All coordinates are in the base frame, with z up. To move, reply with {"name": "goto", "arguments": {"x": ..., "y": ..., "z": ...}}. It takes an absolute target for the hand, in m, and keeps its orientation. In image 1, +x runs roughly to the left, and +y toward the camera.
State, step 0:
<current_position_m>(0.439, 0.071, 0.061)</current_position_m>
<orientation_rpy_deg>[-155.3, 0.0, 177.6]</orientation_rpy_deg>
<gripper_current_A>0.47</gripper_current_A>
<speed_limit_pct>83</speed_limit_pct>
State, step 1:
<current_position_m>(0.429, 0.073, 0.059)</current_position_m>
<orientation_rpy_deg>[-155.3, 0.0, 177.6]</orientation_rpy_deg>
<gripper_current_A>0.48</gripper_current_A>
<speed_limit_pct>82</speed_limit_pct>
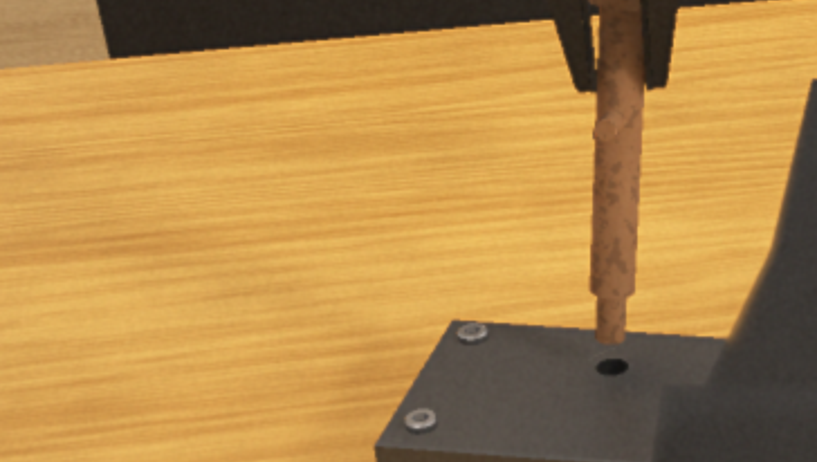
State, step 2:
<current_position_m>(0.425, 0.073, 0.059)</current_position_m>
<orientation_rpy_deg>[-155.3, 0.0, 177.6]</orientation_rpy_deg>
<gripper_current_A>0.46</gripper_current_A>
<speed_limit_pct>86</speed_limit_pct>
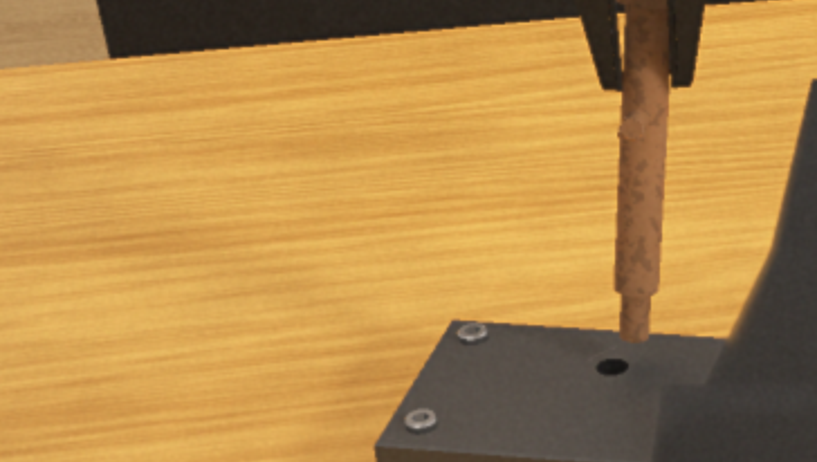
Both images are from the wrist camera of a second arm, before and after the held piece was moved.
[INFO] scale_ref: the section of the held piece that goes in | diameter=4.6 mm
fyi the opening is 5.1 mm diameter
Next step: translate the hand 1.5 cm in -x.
{"name": "goto", "arguments": {"x": 0.410, "y": 0.073, "z": 0.059}}
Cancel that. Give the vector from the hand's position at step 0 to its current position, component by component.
(-0.014, 0.002, -0.002)
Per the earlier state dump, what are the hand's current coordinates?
(0.425, 0.073, 0.059)
